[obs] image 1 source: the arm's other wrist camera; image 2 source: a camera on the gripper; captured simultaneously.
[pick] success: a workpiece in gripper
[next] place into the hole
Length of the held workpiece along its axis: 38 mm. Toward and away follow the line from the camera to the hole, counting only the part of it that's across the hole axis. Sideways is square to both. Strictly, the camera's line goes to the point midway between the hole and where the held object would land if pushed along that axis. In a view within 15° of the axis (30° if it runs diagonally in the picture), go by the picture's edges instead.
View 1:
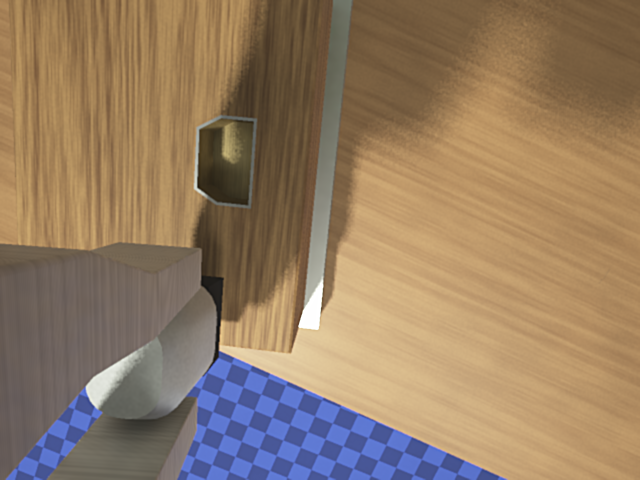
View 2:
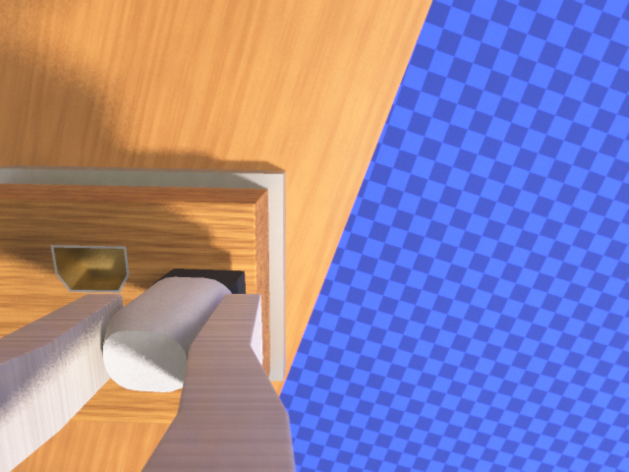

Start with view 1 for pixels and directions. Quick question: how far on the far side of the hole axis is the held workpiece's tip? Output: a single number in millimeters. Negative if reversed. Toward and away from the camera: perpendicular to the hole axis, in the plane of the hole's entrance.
+26.7

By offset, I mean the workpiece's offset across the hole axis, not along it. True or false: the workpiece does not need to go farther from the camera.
True

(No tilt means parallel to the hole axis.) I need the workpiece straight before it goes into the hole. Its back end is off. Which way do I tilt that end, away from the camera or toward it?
Away from the camera.

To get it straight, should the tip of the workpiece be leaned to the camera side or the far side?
Lean it 3° to the camera side.

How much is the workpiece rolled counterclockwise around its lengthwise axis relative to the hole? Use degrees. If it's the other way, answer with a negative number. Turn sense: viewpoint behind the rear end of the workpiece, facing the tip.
+1

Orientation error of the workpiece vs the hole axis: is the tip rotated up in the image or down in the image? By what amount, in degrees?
5 degrees down

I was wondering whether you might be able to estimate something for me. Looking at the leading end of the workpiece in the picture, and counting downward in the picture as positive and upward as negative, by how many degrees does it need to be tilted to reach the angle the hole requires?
-5°

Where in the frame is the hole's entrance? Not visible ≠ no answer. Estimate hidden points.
(224, 161)

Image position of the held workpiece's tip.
(195, 315)

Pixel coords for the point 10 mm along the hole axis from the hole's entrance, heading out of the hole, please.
(213, 162)

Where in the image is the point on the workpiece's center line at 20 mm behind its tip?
(164, 338)

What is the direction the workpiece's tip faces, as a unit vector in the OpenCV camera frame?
[0.06, -0.09, 0.99]

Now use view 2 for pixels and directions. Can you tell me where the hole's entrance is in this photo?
(91, 269)

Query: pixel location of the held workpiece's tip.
(210, 291)

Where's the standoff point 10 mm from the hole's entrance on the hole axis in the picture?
(72, 280)

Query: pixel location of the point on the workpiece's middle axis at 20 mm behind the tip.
(182, 321)

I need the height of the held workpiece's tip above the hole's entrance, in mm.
9.0

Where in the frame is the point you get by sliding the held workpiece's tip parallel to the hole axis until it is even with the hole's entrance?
(218, 280)

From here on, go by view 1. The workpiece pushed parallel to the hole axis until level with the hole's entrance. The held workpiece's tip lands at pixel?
(206, 303)
